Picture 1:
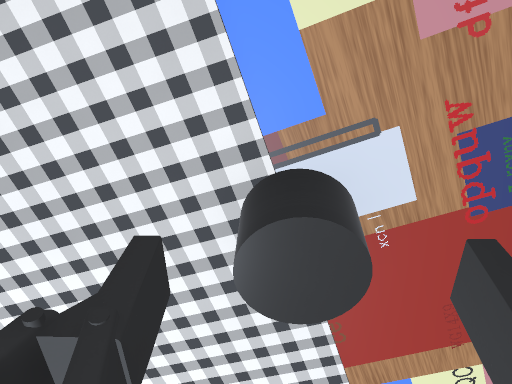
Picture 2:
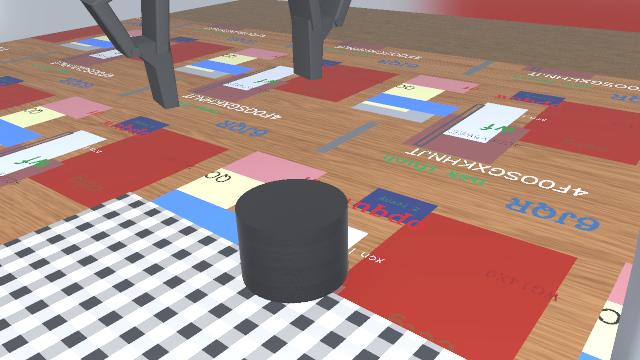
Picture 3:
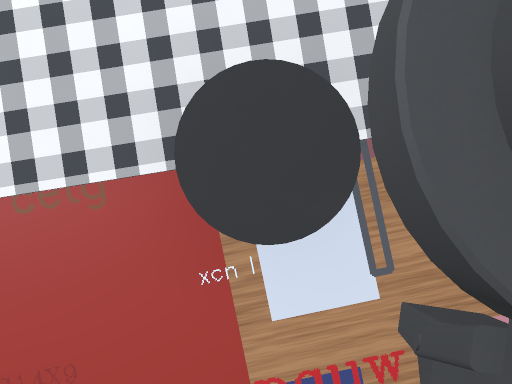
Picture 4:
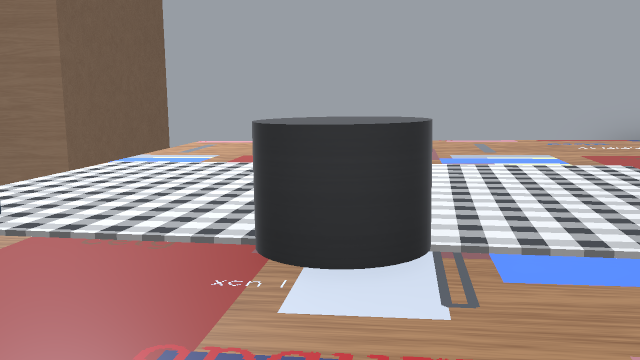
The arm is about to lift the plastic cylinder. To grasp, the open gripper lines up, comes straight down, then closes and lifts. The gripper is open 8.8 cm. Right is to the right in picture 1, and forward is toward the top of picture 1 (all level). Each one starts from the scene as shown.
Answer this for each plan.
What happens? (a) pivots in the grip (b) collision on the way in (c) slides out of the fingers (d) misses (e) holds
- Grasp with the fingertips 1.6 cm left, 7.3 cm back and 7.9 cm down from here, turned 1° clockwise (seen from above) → b
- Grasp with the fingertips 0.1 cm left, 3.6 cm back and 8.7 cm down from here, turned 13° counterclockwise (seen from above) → e
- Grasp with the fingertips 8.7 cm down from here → d
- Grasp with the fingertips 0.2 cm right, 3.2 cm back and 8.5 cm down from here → e
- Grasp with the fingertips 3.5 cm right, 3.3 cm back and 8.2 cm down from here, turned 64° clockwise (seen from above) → c
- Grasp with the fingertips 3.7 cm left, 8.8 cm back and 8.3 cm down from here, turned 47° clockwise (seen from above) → d
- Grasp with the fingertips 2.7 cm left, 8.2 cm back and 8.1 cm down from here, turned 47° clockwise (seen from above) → c
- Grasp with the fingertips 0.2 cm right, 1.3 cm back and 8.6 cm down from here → c
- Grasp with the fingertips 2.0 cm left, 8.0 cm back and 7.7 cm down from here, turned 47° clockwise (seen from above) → c
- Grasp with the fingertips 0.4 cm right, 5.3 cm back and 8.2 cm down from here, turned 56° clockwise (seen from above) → e
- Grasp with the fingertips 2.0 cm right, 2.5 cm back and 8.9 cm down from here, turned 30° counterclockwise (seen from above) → b
